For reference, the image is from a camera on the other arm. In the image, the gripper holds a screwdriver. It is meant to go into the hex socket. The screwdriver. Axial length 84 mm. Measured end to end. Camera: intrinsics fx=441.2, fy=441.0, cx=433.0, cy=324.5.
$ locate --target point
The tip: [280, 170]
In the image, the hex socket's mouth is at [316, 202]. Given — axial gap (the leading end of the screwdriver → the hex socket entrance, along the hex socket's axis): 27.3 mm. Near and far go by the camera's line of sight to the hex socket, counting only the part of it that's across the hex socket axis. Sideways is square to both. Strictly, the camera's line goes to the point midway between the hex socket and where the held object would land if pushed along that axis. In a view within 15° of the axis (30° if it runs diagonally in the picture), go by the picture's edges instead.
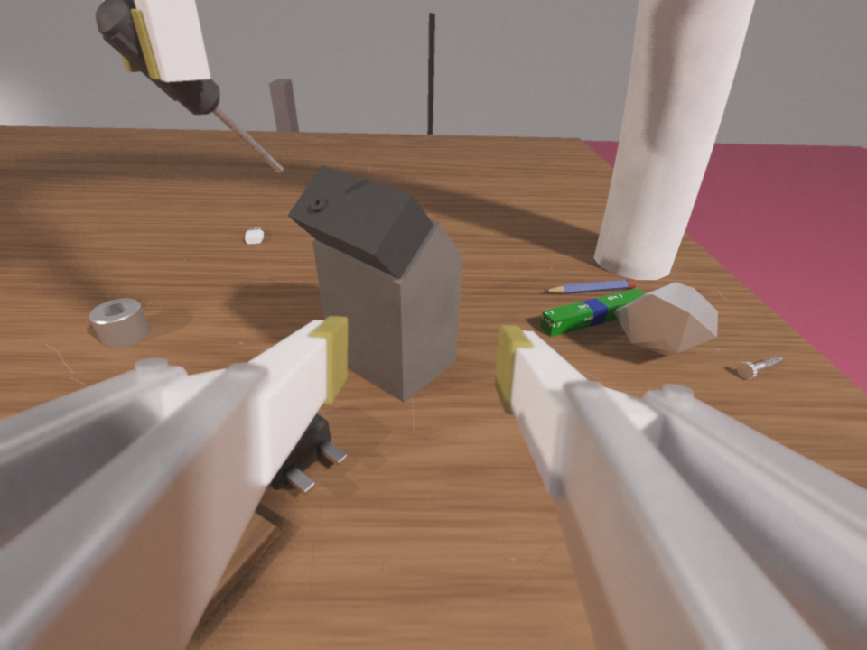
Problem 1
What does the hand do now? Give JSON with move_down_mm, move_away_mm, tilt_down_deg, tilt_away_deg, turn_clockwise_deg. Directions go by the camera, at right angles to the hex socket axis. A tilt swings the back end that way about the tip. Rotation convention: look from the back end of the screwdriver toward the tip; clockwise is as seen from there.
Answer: {"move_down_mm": -0.5, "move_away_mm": -0.2, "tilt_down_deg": 0, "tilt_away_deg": 1, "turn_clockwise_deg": -2}
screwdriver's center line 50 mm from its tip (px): [193, 88]
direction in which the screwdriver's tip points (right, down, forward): [0.39, 0.34, 0.85]
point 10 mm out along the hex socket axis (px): [304, 191]
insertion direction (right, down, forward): [0.39, 0.35, 0.85]
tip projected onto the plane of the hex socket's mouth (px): [315, 203]
